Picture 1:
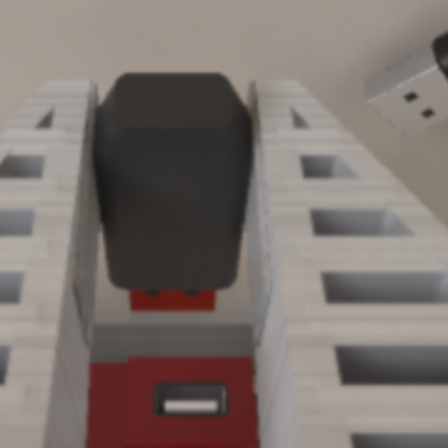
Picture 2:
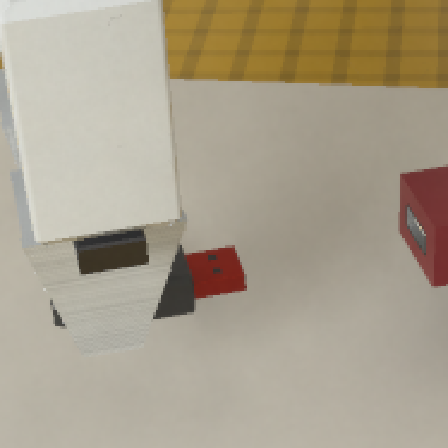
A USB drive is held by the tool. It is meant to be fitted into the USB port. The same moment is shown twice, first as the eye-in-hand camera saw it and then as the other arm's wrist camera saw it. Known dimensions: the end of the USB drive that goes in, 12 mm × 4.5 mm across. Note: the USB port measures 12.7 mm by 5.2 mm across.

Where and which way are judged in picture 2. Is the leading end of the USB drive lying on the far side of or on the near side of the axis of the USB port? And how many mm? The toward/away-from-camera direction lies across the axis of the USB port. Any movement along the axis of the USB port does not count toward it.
Near side, 2.9 mm
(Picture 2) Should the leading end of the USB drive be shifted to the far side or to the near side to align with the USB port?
Far side
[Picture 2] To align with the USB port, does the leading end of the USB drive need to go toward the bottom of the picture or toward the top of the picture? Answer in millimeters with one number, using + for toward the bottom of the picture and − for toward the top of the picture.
-1.7
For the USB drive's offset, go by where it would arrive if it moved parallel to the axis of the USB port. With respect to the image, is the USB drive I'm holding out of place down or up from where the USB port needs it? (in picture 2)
down
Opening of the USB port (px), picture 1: (190, 399)
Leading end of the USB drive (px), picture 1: (172, 297)
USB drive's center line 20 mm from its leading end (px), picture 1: (172, 223)
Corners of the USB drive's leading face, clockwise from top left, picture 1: (131, 283), (214, 283), (215, 312), (130, 312)
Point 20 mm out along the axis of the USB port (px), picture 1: (193, 357)
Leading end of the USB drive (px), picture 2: (240, 267)
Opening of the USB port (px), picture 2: (416, 229)
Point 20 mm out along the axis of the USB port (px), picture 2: (332, 244)
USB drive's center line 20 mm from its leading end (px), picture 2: (153, 282)
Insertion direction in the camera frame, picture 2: [0.98, -0.17, 0.08]
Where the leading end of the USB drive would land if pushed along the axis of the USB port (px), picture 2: (421, 236)
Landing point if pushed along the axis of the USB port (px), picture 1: (172, 401)
